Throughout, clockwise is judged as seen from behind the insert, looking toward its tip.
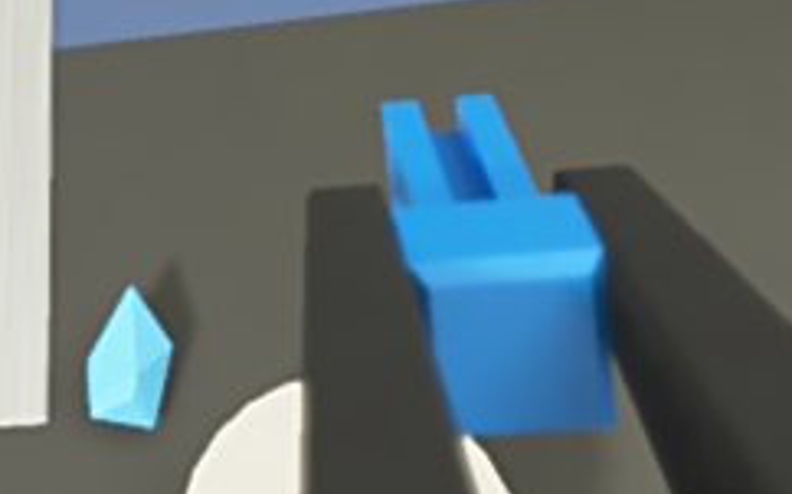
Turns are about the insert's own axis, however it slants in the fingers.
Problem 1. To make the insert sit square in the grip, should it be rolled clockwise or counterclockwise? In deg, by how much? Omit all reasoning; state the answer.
0 degrees
